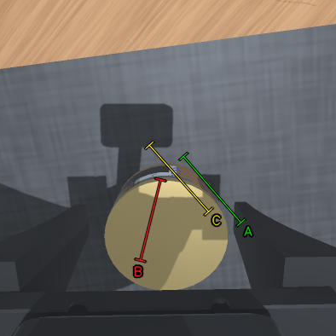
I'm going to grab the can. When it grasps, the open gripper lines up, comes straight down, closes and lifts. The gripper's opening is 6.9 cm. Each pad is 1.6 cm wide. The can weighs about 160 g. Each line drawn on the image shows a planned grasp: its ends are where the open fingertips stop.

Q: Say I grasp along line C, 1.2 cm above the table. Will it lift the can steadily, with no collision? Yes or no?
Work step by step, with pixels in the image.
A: Open fingertips: [149, 145] and [208, 211]
Way in: a finger hits the can at [224, 226].
Answer: No
